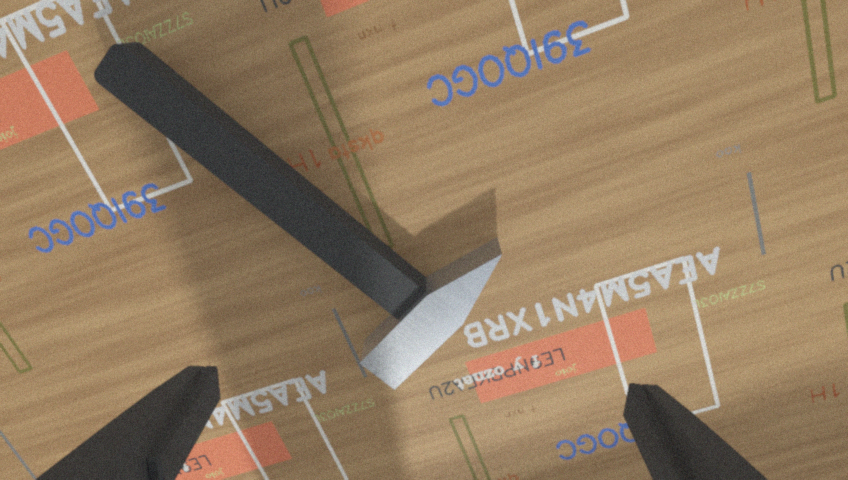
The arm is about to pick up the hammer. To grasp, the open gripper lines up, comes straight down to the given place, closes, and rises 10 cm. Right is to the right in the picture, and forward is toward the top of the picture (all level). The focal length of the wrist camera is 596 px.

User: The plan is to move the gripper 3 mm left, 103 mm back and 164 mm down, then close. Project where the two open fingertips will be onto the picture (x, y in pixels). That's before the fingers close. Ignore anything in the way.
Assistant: (347, 366) and (501, 372)

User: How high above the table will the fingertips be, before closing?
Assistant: 8 mm

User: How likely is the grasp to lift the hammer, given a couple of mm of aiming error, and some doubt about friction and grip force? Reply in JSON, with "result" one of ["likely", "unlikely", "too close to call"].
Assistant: {"result": "unlikely"}
